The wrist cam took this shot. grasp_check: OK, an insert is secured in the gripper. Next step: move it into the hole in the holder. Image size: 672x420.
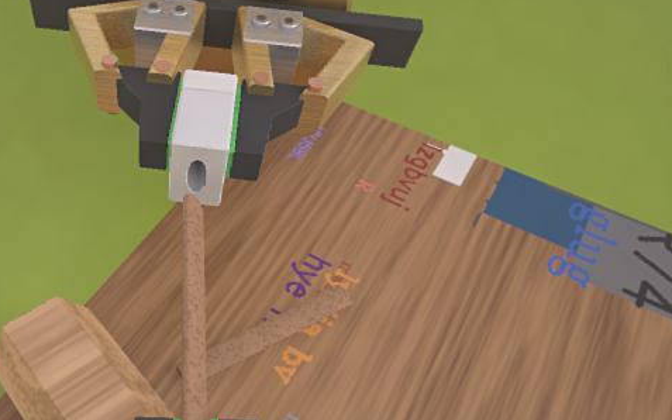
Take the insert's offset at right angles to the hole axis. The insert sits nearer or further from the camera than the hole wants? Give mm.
Further, 4 mm.
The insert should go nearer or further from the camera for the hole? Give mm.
Nearer, 4 mm.
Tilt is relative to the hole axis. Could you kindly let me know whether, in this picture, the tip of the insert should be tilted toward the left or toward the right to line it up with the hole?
The tip should be tilted toward the right.
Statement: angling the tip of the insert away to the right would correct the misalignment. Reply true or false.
true
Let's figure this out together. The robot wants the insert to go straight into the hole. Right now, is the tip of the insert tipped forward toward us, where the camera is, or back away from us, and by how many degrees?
Back away from us, 2 degrees.
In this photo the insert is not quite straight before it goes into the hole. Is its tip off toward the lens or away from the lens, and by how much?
Away from the lens, 2°
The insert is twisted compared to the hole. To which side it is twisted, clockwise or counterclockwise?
Counterclockwise
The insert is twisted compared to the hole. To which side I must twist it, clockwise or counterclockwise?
Clockwise
